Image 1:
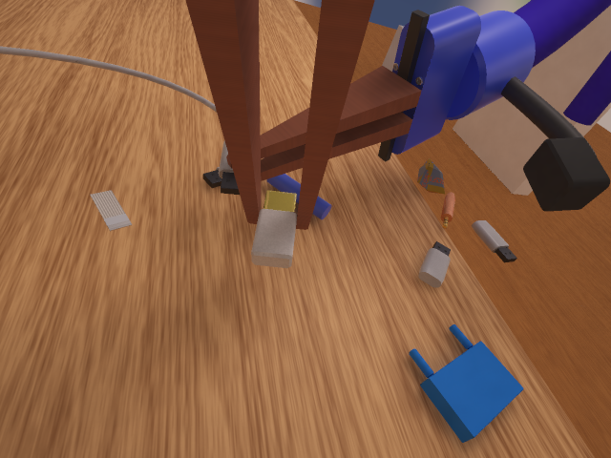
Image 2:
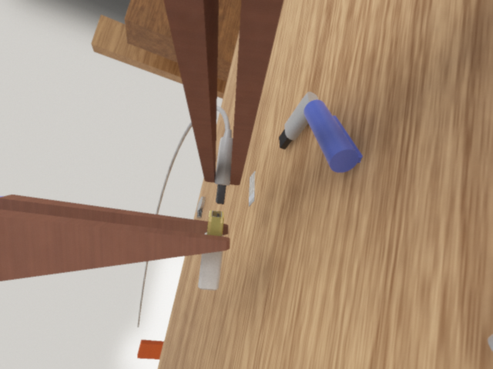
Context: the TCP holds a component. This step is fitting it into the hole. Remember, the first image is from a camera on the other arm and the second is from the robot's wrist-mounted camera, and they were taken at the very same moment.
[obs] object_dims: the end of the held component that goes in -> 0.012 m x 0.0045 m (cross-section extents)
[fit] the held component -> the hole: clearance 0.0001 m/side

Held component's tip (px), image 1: (232,191)
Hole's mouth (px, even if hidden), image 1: (281,196)
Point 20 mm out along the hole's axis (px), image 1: (285,169)
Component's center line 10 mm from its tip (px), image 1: (233,178)
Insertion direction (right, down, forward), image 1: [-0.07, 0.80, -0.60]
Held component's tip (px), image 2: (219,203)
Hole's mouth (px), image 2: (216,213)
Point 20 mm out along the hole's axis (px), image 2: (220,177)
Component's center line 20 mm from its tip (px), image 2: (223,172)
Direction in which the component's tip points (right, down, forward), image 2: [-0.12, 0.99, 0.02]
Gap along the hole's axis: 0.8 mm
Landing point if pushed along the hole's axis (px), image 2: (219,204)
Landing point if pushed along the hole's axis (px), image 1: (231,192)
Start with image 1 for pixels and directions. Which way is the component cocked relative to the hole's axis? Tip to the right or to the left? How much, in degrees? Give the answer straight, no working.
Right, 6°
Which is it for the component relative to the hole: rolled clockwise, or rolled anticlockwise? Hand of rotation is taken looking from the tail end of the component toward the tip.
Anticlockwise
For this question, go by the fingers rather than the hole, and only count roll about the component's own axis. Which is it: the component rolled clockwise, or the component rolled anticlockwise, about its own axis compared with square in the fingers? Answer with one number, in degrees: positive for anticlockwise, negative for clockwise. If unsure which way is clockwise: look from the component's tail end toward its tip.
+9
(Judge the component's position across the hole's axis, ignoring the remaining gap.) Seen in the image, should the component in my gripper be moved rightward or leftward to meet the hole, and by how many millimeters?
Rightward, 25.6 mm
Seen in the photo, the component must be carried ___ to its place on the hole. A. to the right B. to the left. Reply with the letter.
A
